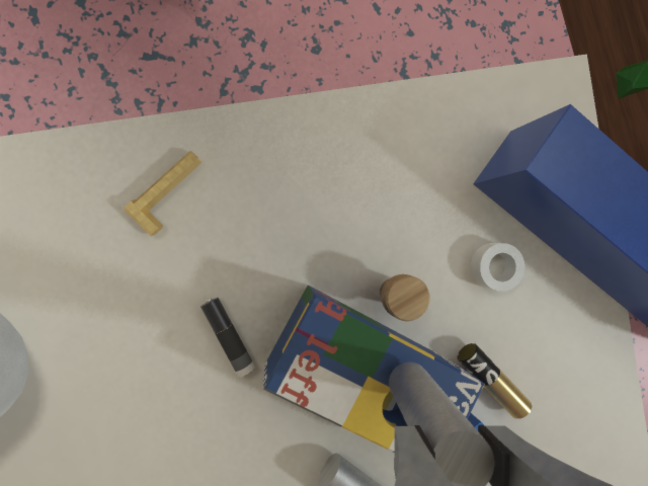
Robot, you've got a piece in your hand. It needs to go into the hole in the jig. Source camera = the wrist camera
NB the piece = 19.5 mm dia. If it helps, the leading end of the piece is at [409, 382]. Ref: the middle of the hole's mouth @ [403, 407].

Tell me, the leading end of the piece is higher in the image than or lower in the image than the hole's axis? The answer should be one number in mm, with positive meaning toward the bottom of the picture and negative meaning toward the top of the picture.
-15

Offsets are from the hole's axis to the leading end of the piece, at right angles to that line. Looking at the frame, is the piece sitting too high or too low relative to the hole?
Too high

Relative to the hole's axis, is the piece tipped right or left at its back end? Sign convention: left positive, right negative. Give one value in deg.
7

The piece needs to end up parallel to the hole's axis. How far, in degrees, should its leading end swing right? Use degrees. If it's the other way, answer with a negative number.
-7
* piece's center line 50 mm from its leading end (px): [444, 435]
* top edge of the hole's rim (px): [403, 385]
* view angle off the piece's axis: 24°
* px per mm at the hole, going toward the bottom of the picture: 2.0
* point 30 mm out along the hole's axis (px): [428, 439]
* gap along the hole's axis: 6 mm
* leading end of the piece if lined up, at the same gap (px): [408, 413]
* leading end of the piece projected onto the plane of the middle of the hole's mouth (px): [404, 377]
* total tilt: 7°
